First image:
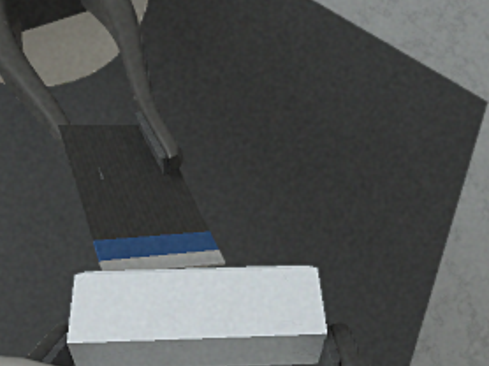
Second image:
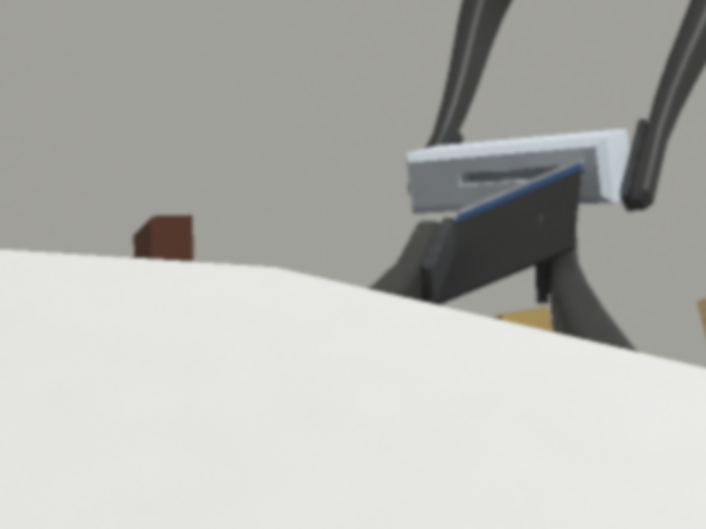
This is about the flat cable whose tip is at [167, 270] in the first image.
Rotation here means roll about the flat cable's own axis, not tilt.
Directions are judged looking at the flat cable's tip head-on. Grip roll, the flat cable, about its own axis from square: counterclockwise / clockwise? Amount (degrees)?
23° clockwise

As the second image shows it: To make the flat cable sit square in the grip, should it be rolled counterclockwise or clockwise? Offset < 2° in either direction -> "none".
Clockwise

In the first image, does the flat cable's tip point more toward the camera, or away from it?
Toward

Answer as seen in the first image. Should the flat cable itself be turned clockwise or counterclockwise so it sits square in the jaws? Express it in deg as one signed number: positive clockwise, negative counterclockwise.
-23
